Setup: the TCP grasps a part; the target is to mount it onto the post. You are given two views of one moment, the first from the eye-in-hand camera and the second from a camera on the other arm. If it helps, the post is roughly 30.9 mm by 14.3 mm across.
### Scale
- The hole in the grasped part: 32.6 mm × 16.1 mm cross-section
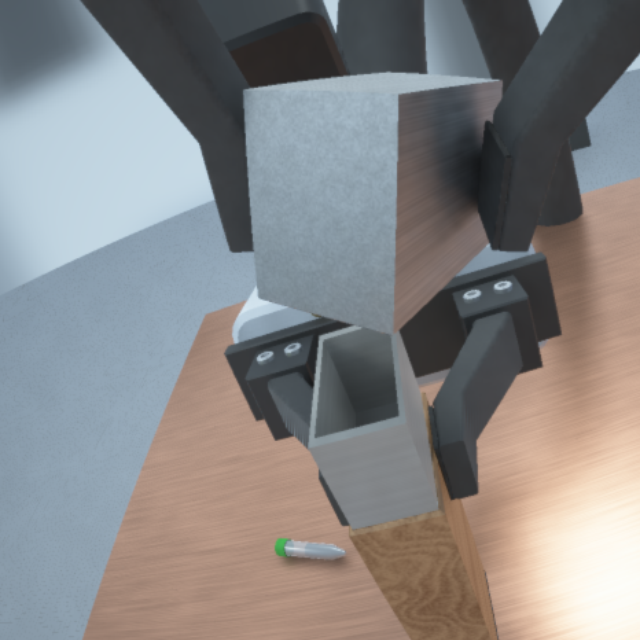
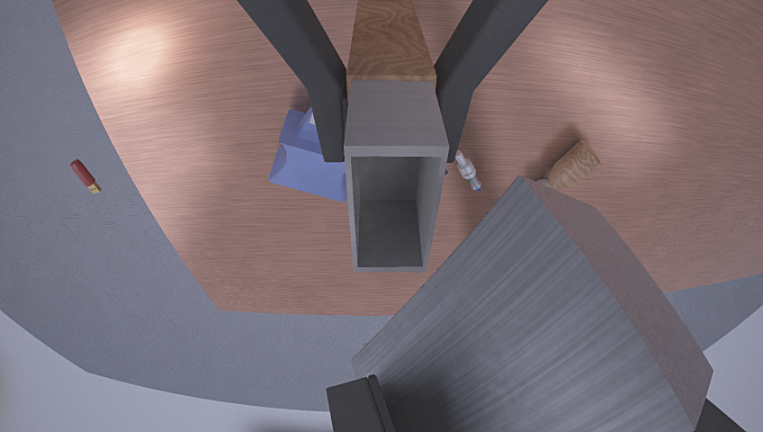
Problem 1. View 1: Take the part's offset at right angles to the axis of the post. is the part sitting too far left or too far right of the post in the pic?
too far right

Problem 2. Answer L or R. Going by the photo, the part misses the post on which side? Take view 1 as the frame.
R

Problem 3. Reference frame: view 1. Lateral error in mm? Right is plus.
11 mm

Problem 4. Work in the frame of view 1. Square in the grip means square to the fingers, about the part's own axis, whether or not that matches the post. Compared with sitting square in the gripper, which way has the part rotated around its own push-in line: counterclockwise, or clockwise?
It has rotated clockwise, by 30 degrees.

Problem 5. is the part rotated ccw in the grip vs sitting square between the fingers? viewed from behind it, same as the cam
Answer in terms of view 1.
no

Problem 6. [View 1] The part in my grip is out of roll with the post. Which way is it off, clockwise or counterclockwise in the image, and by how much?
Clockwise, by 30°.

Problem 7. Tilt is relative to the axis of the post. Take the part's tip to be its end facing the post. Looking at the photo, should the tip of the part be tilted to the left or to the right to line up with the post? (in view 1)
To the right.

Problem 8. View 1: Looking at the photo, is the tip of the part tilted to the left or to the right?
To the left.

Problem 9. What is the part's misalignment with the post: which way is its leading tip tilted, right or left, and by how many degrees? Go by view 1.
Left, 18 degrees

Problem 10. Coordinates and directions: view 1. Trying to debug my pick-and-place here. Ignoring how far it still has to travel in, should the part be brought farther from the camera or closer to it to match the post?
Closer

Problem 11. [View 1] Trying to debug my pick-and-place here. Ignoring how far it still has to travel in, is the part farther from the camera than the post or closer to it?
Farther
